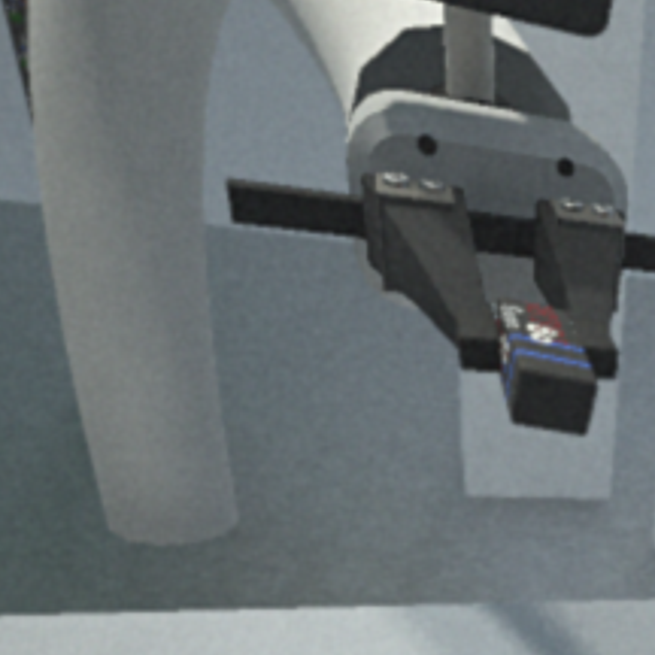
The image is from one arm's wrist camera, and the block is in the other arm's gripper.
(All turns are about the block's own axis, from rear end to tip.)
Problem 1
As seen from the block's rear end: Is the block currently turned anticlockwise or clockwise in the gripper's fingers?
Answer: Anticlockwise

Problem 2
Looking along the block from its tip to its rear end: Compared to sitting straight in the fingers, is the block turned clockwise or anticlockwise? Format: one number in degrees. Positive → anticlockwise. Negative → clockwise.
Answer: -8.4

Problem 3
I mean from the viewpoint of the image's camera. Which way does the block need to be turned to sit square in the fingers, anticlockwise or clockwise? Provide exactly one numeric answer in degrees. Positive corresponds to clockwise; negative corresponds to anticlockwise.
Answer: -8.4

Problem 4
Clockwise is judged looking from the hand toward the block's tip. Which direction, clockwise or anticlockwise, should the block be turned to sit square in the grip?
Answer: Clockwise
